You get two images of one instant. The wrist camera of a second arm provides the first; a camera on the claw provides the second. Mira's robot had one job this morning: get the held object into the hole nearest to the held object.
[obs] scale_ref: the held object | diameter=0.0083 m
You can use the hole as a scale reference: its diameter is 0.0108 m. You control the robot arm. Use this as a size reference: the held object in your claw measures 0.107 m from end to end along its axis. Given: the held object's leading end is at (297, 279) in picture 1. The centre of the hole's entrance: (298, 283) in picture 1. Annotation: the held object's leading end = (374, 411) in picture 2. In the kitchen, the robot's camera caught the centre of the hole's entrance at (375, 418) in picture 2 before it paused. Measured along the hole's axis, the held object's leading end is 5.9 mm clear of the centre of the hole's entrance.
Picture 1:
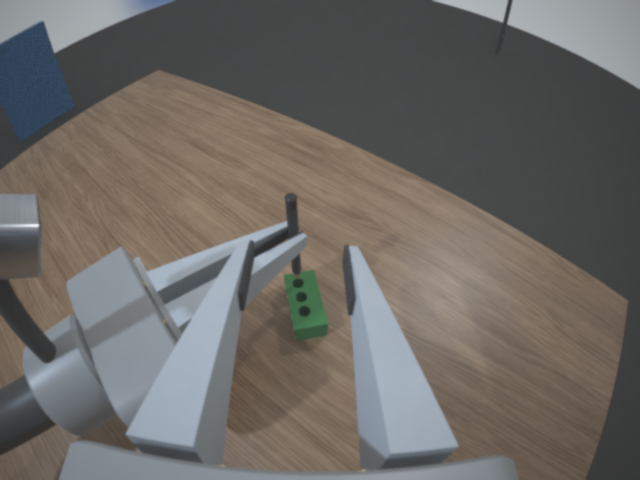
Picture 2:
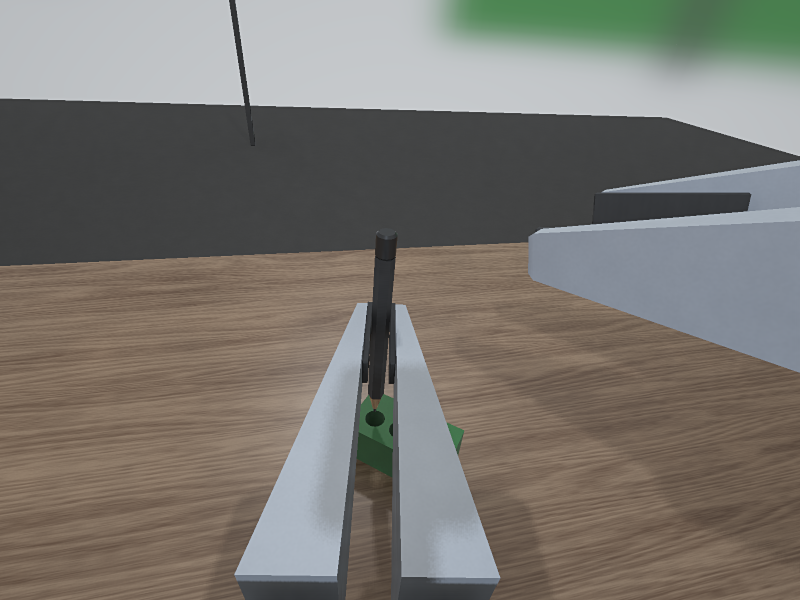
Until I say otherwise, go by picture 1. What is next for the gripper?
It's lined up and straight, so guide it straight in.
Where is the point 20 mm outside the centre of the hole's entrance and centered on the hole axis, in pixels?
(297, 271)
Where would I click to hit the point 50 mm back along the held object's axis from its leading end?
(294, 247)
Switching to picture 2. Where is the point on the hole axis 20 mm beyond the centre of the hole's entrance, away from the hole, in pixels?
(376, 393)
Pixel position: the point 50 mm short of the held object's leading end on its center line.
(379, 343)
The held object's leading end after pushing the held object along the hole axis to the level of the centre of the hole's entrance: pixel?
(374, 418)
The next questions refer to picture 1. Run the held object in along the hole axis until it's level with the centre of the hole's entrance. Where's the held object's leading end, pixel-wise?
(297, 282)
